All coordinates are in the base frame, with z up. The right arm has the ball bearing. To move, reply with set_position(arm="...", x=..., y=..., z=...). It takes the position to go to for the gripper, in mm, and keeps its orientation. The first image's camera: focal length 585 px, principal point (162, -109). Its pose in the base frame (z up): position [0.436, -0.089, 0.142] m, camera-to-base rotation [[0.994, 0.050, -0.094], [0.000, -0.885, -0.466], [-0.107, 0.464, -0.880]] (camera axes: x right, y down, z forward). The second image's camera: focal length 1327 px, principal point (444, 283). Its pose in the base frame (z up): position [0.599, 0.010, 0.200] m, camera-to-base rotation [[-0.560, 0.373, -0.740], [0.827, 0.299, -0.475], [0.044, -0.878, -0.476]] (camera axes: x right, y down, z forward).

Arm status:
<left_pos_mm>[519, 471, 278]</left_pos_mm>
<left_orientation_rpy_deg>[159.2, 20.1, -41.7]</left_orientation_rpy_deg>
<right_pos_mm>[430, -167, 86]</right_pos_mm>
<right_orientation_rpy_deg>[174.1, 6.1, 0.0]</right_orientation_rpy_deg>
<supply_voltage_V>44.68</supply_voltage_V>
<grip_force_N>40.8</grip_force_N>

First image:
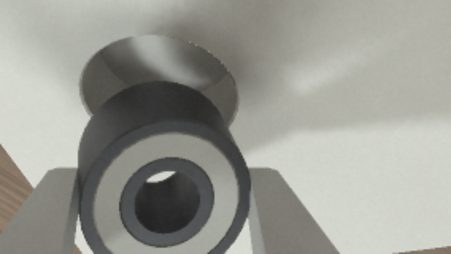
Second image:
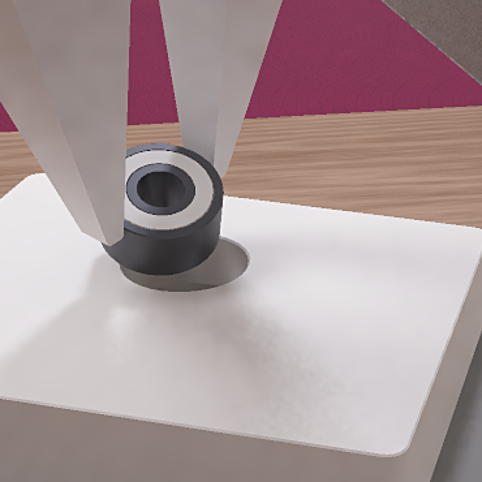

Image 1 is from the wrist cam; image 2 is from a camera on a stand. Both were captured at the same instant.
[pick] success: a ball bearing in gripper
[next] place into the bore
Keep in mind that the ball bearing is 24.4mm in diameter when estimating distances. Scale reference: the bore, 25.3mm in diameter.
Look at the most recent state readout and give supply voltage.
44.68 V
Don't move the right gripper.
set_position(arm="right", x=430, y=-167, z=86)
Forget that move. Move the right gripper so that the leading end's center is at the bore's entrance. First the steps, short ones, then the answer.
Now at [430, -167, 86]
Move by [0, 7, -6]
x: 430 + 0 = 430
y: -167 + 7 = -160
z: 86 - 6 = 80
Final answer: set_position(arm="right", x=430, y=-160, z=80)
